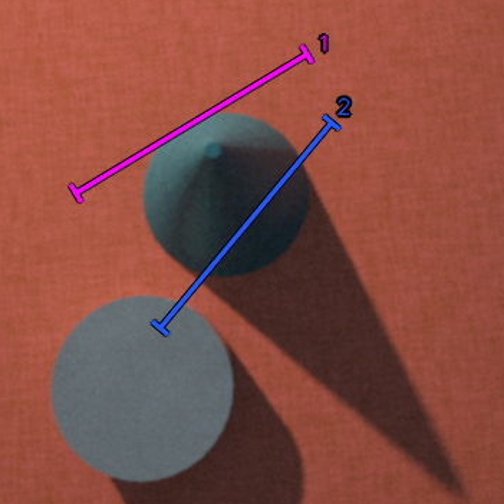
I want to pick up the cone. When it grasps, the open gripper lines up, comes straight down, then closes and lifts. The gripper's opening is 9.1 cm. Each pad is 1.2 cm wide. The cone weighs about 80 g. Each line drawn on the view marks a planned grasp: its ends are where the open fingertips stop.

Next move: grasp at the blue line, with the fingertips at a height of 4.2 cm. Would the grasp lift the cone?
No.
